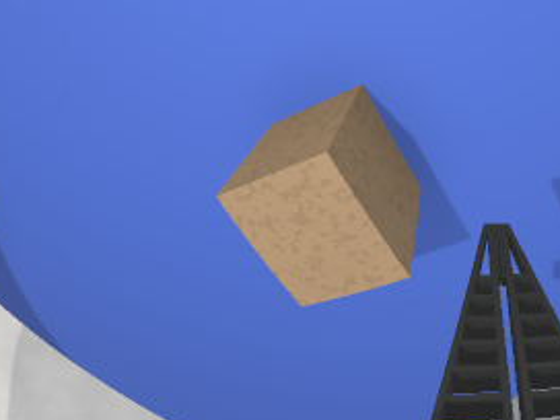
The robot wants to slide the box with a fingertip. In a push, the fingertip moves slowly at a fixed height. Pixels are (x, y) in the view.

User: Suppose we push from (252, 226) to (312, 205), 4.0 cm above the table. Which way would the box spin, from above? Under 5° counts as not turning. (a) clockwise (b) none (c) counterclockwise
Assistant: b
